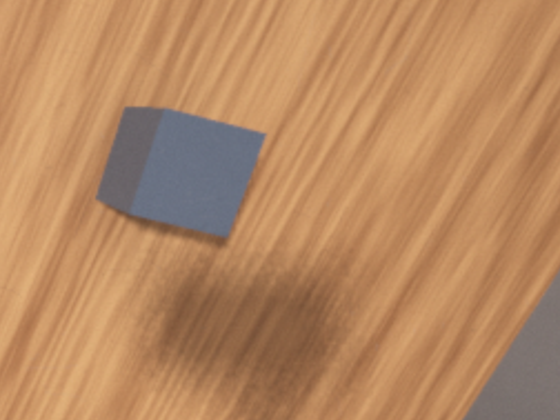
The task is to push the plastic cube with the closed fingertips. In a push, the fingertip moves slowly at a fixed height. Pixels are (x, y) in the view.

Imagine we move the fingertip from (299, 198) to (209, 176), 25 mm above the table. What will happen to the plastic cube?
It slides along with almost no turn.
